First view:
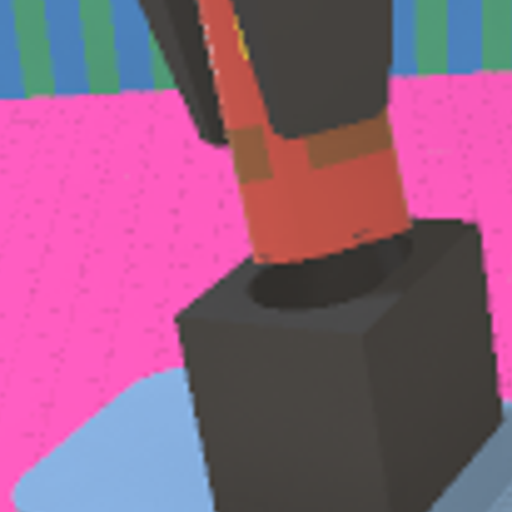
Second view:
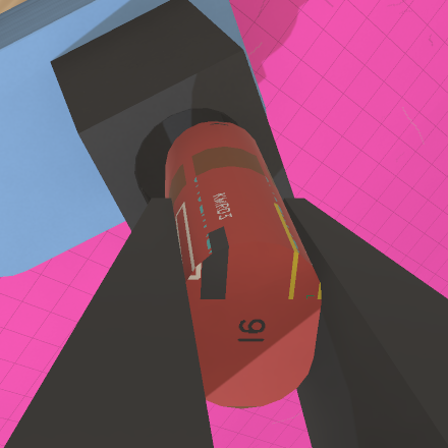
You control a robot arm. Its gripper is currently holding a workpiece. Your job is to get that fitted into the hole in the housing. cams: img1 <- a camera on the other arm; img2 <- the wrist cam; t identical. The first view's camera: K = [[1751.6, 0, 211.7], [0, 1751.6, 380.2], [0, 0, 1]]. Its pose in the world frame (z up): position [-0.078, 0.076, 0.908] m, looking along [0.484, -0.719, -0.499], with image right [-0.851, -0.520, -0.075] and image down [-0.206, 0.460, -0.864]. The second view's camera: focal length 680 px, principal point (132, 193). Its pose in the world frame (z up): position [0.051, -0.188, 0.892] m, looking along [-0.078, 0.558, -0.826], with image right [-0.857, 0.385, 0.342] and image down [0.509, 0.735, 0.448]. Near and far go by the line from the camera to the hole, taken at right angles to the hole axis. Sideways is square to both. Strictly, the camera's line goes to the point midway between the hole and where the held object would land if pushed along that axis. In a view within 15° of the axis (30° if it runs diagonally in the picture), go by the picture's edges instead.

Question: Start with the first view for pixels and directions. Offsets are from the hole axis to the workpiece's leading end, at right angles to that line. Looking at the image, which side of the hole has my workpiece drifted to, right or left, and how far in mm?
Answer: Right, 0.9 mm
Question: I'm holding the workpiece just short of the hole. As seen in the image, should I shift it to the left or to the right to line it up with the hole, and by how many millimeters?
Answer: To the left, 0.9 mm
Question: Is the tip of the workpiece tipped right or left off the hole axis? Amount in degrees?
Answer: Right, 2.5°
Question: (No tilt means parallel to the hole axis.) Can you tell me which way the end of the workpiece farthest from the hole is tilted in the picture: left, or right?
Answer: Left
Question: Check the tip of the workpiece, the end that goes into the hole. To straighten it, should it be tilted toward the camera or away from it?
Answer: Away from it
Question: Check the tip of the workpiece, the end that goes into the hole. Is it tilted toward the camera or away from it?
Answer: Toward the camera
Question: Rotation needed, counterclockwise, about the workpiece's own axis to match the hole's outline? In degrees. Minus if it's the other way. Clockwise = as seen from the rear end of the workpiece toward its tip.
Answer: 24.1
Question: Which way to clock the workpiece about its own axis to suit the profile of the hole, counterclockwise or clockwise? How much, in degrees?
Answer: Counterclockwise, 24.1°
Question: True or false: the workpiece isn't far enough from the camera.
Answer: True
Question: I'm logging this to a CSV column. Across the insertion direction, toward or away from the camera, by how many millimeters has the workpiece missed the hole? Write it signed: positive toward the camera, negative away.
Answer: 0.6
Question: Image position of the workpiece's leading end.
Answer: (333, 243)
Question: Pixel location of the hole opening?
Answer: (330, 267)
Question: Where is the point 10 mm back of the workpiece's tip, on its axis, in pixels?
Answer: (318, 173)
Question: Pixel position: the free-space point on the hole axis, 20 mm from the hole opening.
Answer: (308, 134)
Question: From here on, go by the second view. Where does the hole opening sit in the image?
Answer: (199, 179)
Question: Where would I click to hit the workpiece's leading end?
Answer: (212, 187)
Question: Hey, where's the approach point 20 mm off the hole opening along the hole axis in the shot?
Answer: (241, 244)
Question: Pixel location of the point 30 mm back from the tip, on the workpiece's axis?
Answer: (236, 283)
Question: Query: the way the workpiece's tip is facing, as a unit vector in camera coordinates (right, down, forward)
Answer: [0.00, -0.43, 0.90]
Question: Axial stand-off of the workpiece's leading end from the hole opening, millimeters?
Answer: 3.8 mm
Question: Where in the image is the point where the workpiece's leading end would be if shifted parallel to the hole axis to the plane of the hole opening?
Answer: (205, 176)
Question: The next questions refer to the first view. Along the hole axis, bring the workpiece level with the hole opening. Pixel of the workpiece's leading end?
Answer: (337, 268)
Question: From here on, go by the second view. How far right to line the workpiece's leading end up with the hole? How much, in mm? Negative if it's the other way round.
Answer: -1.1
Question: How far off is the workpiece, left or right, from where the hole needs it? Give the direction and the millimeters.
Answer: 1.1 mm right
